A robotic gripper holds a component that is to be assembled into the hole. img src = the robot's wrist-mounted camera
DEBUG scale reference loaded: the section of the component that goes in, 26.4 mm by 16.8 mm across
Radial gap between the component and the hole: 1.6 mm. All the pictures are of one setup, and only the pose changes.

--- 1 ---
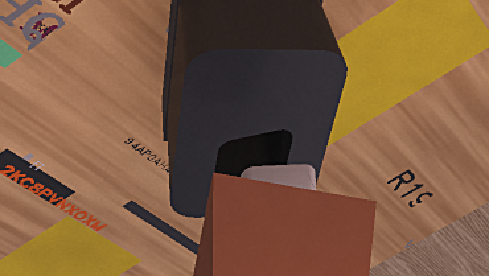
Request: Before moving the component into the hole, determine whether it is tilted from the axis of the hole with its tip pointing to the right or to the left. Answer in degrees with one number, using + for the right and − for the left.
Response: 10
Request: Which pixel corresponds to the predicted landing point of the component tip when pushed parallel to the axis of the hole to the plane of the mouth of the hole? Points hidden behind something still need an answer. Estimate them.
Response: (257, 137)

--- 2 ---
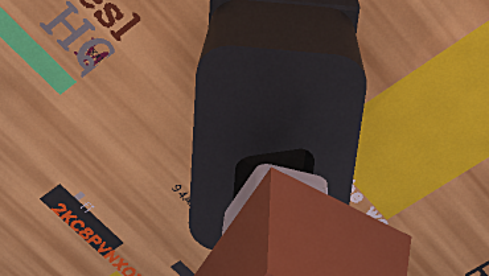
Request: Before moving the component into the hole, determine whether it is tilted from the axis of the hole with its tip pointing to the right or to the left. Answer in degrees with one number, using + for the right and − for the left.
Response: 0
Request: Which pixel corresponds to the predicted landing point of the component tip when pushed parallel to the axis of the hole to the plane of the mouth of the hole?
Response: (272, 171)
